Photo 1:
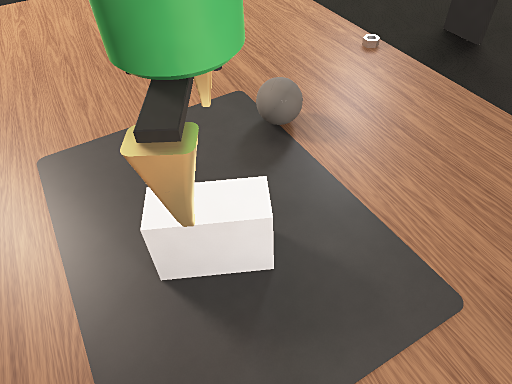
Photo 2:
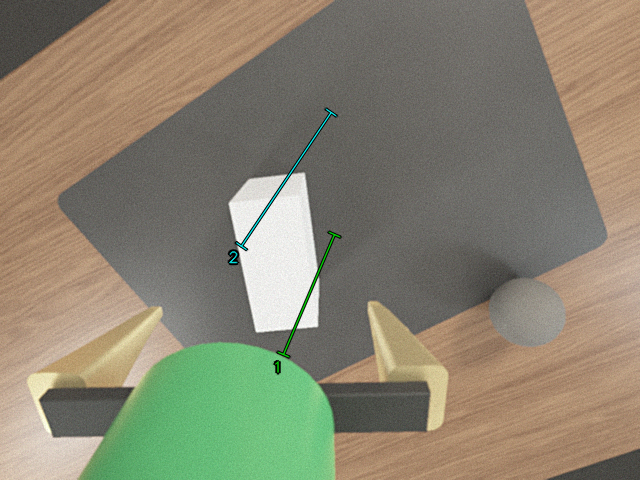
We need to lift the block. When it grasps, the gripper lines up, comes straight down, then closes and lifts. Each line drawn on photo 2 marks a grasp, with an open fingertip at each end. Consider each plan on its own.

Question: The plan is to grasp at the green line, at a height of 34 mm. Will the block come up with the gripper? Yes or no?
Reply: No

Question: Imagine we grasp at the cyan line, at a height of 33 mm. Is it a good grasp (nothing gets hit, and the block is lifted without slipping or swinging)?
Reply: No.
